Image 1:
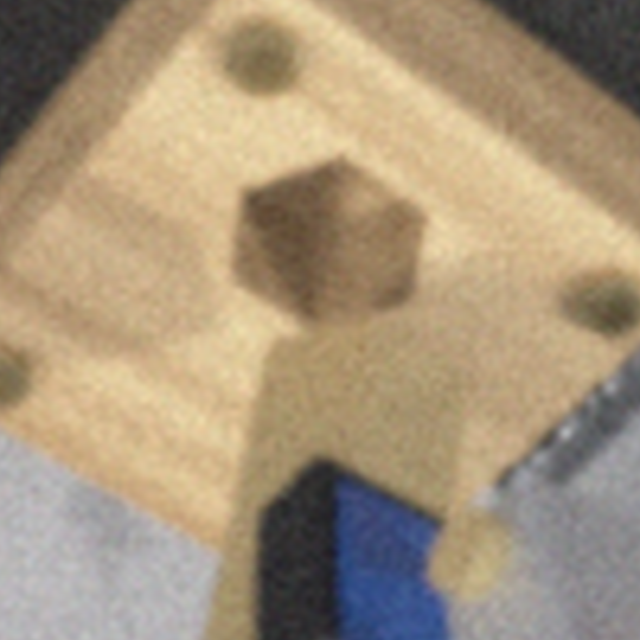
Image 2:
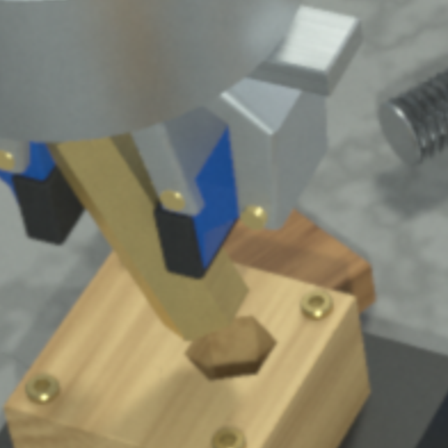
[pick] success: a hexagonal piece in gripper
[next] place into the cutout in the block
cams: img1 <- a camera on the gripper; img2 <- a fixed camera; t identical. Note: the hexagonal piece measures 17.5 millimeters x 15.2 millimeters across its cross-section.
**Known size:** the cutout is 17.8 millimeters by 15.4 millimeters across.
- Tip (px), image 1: (363, 389)
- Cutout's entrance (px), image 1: (327, 247)
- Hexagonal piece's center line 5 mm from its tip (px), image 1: (354, 443)
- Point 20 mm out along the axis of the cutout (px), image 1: (328, 395)
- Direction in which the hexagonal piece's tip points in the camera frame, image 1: [0.16, -0.79, 0.60]
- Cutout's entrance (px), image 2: (230, 347)
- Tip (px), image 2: (206, 307)
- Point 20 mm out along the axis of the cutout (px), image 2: (216, 276)
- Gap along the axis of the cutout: 15.2 mm
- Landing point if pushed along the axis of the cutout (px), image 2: (217, 361)
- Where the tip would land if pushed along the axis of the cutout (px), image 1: (359, 279)
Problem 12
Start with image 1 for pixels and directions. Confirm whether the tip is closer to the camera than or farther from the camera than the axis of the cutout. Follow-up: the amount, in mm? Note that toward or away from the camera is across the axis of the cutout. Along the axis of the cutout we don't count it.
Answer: Farther, 3.1 mm
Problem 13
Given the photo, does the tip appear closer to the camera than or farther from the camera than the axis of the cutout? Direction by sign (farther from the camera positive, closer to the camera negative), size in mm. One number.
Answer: +3.1
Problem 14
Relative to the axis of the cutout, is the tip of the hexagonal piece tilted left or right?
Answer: Right
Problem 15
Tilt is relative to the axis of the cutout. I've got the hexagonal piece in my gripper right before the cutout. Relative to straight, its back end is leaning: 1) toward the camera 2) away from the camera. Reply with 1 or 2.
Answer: 2
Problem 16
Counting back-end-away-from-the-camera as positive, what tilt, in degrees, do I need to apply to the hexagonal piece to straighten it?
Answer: -16.6 degrees
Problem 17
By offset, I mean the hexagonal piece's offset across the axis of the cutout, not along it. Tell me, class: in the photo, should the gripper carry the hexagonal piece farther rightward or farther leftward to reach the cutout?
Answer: It should carry it farther leftward.
